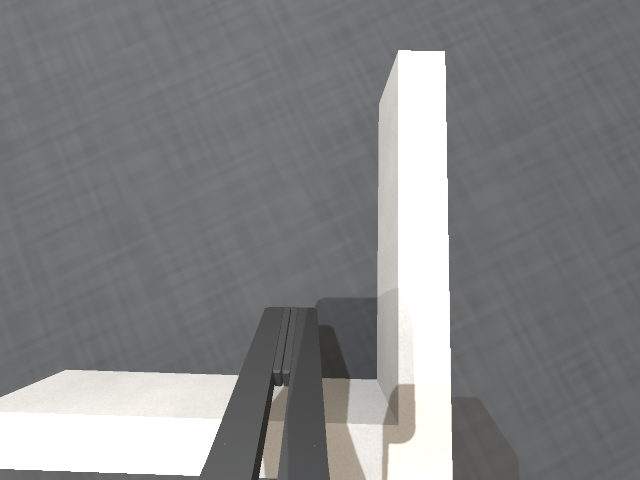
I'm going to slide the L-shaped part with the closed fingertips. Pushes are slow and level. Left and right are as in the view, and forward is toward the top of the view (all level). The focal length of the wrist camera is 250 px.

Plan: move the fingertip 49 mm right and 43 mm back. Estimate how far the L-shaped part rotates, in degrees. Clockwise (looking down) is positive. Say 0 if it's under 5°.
0
